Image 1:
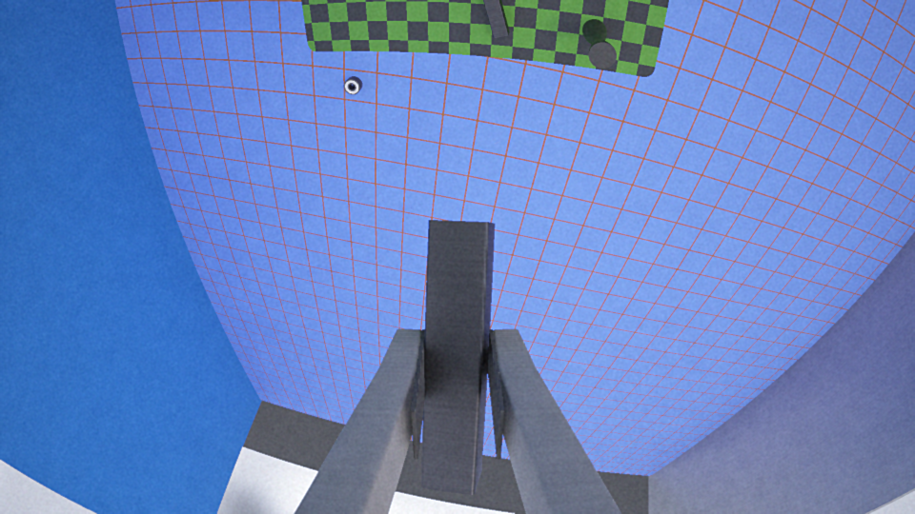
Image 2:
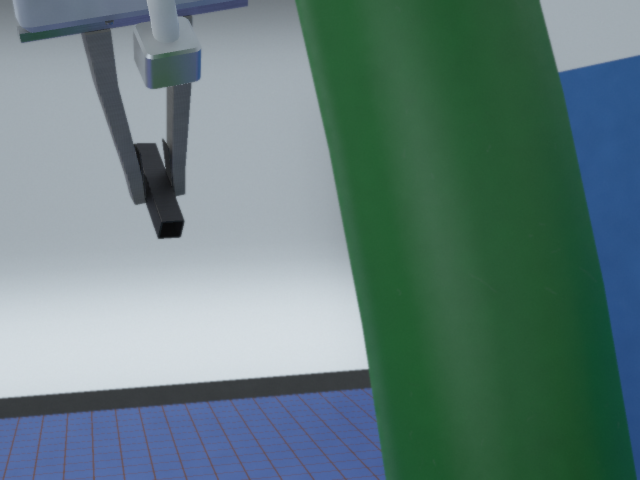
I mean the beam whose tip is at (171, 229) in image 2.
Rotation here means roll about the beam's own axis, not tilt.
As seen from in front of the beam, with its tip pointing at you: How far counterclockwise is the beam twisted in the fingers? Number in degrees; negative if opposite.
-10.8
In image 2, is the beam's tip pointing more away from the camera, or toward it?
toward
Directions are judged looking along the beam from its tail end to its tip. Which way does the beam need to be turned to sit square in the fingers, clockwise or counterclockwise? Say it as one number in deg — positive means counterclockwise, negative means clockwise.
-10.8
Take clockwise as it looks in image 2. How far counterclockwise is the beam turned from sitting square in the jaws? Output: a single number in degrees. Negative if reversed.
-10.8
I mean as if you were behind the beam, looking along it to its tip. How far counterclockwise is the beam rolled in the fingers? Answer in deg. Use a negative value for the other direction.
10.8
